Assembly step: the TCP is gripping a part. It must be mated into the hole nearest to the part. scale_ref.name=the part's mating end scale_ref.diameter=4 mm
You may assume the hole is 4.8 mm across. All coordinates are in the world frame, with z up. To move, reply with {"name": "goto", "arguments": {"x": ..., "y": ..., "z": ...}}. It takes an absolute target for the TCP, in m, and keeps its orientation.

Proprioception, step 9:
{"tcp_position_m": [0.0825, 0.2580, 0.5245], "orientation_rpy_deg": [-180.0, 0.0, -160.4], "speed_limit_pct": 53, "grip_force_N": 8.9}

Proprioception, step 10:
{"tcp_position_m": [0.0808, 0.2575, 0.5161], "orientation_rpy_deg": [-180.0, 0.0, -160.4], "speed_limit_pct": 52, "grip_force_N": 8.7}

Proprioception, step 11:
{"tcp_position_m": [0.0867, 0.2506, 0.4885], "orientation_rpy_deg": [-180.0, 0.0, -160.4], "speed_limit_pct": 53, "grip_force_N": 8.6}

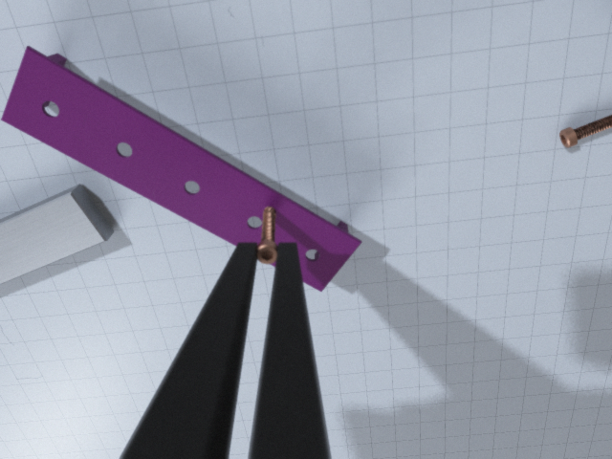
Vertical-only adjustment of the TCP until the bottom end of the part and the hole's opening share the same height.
{"name": "goto", "arguments": {"x": 0.0867, "y": 0.2506, "z": 0.4883}}
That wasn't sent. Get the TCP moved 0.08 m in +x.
{"name": "goto", "arguments": {"x": 0.1667, "y": 0.2506, "z": 0.4885}}
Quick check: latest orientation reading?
[-180.0, 0.0, -160.4]
